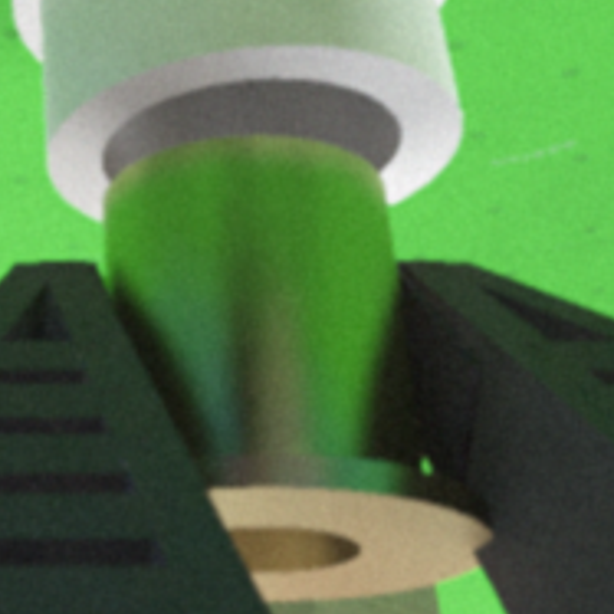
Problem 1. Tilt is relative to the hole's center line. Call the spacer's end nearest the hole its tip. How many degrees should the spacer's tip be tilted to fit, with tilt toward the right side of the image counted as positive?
-2°
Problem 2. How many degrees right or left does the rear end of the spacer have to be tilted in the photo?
2° right.
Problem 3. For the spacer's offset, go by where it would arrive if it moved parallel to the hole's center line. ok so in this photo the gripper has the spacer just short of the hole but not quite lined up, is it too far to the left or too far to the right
too far to the left
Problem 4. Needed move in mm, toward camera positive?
1.8 mm
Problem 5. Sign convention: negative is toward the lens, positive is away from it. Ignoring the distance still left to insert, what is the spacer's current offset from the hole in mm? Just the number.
1.8
